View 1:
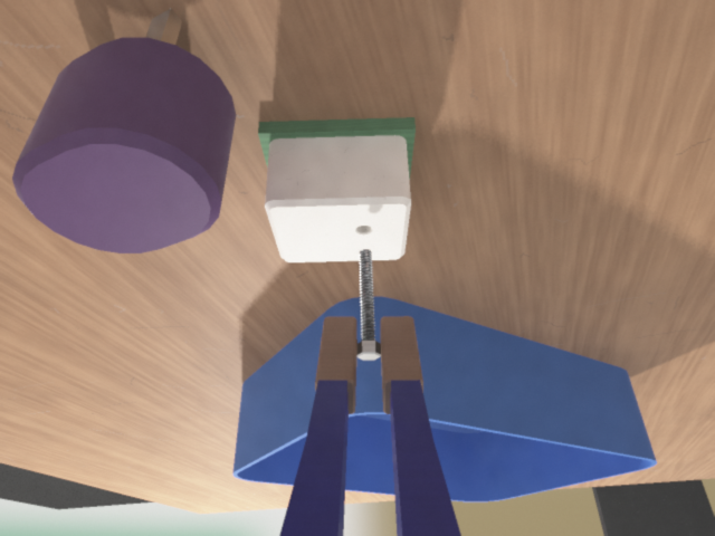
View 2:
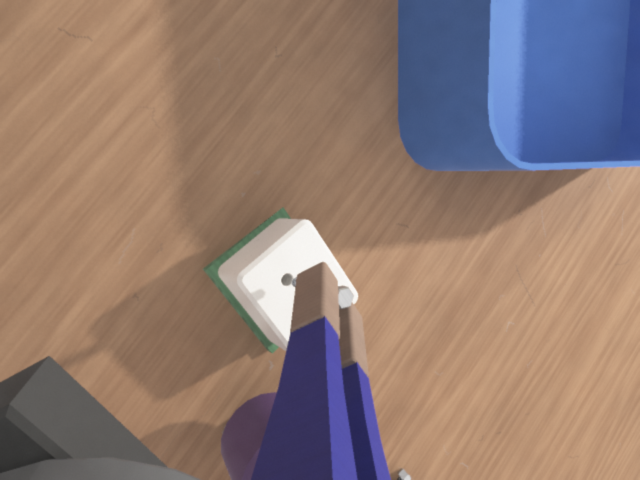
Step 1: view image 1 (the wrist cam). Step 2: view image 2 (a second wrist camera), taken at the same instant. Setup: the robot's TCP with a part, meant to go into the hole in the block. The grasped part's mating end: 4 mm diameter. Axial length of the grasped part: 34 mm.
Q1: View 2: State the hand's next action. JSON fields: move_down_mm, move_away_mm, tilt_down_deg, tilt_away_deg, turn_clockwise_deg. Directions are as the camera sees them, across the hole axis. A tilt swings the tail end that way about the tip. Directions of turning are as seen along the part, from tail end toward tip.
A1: {"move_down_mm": 0.3, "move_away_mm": 0.1, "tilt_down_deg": 0, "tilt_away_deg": 0, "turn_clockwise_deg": 0}
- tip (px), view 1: (365, 251)
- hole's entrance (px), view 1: (364, 230)
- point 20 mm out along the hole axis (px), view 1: (365, 287)
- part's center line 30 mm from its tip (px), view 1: (368, 344)
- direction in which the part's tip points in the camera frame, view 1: [-0.02, -0.89, 0.46]
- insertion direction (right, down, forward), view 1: [-0.02, -0.89, 0.46]
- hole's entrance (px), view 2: (287, 280)
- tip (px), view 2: (296, 282)
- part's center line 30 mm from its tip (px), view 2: (339, 296)
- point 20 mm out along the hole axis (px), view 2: (312, 288)
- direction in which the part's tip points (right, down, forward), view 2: [-0.49, -0.06, 0.87]
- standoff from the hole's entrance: 8 mm
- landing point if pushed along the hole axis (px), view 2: (287, 279)
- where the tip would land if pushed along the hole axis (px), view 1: (364, 230)
